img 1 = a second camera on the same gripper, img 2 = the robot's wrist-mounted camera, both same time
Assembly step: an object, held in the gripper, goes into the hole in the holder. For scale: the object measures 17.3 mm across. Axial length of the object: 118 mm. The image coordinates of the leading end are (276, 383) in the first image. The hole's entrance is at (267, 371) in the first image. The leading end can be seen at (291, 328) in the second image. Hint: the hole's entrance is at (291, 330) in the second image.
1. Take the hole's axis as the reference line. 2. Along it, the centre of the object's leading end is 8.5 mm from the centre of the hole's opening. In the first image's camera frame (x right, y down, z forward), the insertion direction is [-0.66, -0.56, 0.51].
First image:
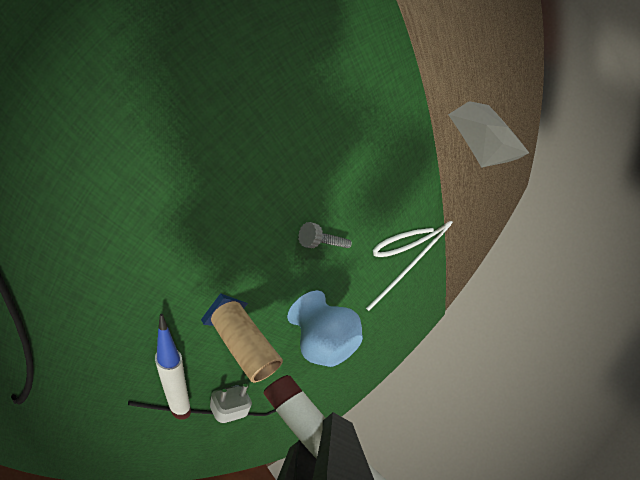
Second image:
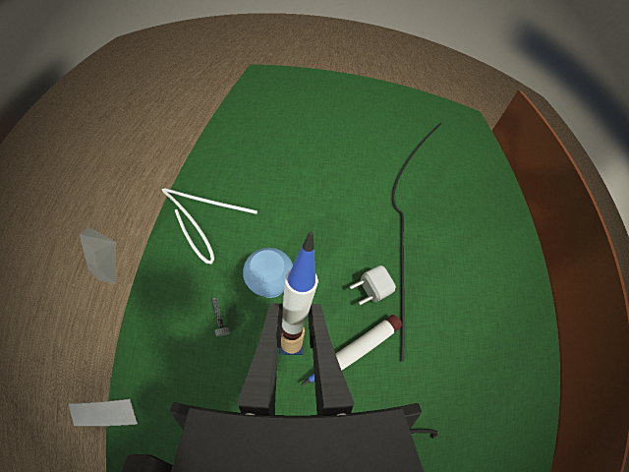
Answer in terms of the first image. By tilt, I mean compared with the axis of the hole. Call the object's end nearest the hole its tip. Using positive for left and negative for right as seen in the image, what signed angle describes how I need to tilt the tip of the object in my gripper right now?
2°

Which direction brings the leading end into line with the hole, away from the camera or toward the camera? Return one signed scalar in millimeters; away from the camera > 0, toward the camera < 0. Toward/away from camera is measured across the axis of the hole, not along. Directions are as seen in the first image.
0.9

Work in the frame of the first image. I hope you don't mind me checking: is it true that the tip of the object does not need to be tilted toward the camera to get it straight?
Yes
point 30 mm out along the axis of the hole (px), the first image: (303, 414)
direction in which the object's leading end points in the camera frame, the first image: [-0.63, -0.61, 0.49]
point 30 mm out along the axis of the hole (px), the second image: (292, 318)
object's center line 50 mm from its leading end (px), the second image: (296, 303)
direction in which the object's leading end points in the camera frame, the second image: [-0.14, 0.64, 0.76]
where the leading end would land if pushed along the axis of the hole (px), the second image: (291, 331)
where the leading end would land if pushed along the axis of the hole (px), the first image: (266, 371)

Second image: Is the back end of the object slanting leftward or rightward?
It slants rightward.

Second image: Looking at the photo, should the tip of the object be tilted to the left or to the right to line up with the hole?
To the right.

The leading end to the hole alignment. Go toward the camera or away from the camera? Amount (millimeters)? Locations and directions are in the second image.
away, 1.0 mm
